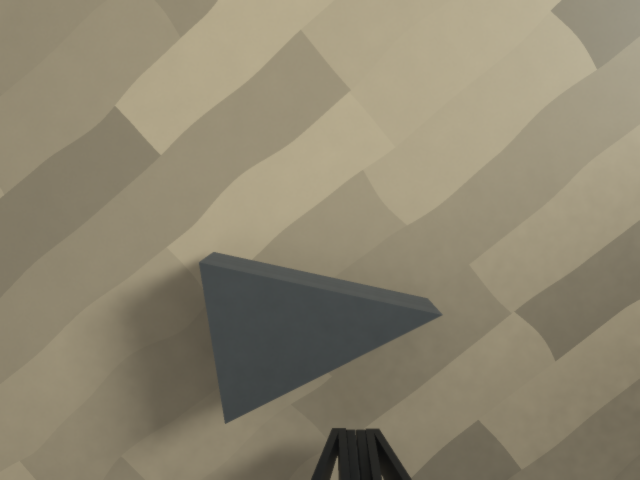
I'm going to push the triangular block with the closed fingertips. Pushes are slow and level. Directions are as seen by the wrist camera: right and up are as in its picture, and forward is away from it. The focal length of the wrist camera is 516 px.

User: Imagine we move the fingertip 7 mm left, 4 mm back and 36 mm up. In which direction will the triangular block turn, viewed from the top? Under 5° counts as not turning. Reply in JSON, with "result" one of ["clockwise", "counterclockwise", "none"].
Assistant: {"result": "counterclockwise"}
